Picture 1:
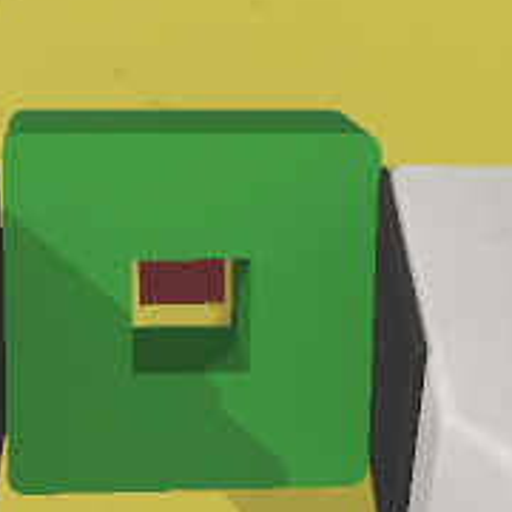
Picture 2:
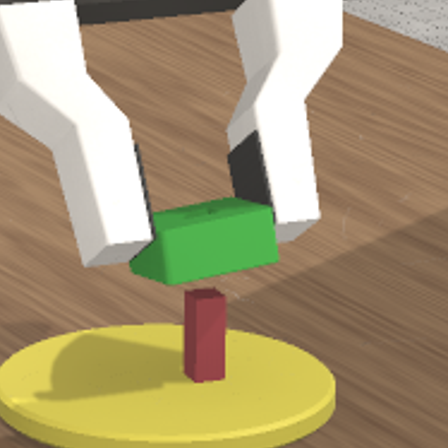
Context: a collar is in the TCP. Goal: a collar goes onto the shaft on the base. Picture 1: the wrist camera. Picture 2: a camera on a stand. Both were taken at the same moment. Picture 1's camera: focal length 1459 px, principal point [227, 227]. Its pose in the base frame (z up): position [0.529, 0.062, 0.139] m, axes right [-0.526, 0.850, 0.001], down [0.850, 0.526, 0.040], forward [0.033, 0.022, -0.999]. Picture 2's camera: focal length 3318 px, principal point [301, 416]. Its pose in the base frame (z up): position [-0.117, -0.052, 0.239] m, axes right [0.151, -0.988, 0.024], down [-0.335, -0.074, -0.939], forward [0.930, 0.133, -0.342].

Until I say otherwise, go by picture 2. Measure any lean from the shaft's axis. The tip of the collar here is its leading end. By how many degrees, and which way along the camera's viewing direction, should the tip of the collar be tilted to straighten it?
7° away from the camera
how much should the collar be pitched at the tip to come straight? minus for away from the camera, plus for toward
-7°
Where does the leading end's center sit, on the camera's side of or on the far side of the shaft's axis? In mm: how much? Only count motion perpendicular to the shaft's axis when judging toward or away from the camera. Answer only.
Far side, 0.6 mm
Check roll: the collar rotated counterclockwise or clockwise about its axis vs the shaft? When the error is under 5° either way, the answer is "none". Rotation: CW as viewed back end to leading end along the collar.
none
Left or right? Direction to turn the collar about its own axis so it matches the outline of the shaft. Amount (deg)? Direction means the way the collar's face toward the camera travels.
Right, 2°
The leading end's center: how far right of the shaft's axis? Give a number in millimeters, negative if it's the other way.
-0.2
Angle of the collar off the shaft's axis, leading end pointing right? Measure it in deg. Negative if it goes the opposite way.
10
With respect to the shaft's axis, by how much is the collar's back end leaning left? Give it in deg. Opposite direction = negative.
10
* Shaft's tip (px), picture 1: [181, 261]
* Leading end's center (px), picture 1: [178, 274]
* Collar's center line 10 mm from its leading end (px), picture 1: [190, 311]
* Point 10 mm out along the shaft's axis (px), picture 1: [176, 270]
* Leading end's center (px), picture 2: [204, 267]
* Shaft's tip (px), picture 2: [205, 293]
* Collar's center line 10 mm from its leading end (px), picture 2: [197, 220]
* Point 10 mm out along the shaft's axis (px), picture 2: [206, 247]
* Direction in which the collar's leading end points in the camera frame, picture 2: [0.15, 0.96, 0.22]
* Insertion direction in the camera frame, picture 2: [-0.02, 0.94, 0.34]
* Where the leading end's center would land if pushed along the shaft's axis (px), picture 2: [204, 292]
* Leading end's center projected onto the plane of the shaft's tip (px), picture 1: [181, 269]
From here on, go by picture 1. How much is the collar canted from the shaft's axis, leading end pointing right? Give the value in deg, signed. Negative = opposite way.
-6
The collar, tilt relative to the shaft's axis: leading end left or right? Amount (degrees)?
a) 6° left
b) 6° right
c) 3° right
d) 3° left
a
